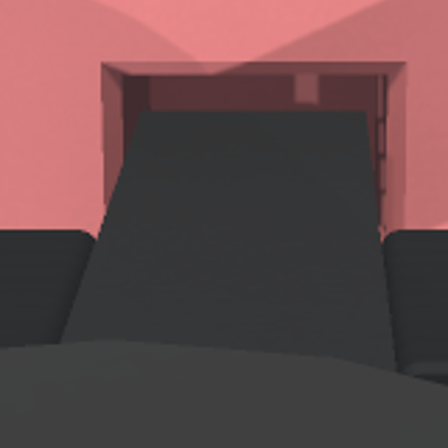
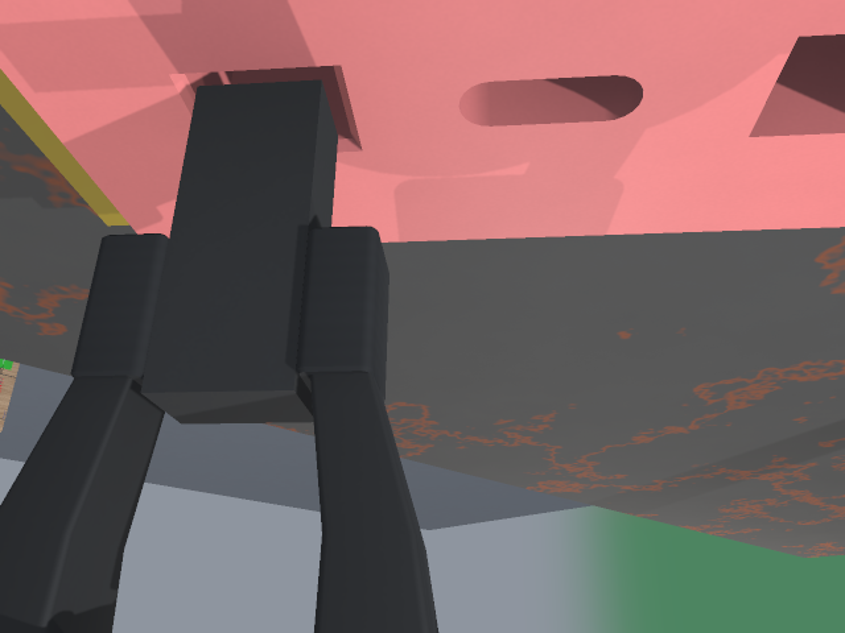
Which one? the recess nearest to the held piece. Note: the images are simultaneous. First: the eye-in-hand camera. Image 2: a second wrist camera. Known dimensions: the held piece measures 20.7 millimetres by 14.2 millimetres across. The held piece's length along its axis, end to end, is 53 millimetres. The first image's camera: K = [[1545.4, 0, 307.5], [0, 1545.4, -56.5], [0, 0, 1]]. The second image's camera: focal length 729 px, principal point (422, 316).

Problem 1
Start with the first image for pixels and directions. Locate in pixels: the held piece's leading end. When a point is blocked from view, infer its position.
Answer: (254, 184)

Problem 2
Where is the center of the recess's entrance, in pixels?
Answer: (254, 174)

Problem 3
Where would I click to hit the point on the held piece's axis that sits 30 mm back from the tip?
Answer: (239, 326)

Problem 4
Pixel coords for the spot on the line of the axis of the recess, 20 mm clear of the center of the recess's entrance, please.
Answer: (246, 259)

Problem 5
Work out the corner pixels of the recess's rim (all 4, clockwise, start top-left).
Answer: (119, 79), (388, 79), (386, 266), (123, 266)

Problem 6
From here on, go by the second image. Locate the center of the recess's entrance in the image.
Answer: (272, 115)

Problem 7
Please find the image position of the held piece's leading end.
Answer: (270, 112)

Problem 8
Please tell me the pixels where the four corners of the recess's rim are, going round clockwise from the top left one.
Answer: (182, 81), (332, 73), (352, 145), (220, 151)

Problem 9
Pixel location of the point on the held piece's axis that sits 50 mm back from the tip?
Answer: (236, 387)

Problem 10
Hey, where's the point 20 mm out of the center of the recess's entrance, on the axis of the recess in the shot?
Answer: (260, 213)

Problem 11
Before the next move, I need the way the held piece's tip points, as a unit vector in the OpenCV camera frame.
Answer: [0.01, -0.90, 0.43]

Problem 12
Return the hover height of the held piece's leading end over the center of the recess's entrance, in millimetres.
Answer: 0.2 mm

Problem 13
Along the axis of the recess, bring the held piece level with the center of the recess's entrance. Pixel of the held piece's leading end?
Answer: (271, 111)

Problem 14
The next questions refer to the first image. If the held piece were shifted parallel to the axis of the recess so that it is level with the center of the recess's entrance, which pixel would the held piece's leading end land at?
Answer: (254, 183)

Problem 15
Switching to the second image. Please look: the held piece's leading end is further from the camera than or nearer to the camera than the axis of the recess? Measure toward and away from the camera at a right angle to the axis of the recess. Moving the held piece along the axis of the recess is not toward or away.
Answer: nearer

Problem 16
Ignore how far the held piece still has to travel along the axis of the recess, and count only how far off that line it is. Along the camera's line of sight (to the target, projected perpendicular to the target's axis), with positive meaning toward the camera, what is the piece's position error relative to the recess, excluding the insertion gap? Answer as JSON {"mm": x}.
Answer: {"mm": 0.9}
